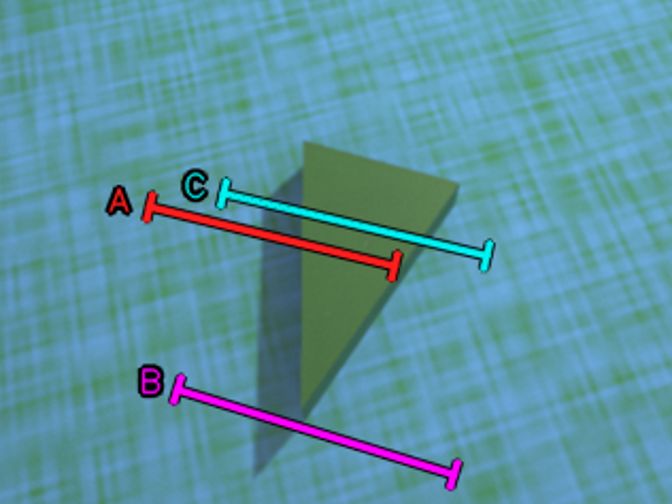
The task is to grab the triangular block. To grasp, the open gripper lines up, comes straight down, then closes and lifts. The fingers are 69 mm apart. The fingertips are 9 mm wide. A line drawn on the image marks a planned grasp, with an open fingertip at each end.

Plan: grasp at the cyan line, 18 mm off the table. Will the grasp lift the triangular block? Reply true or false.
false
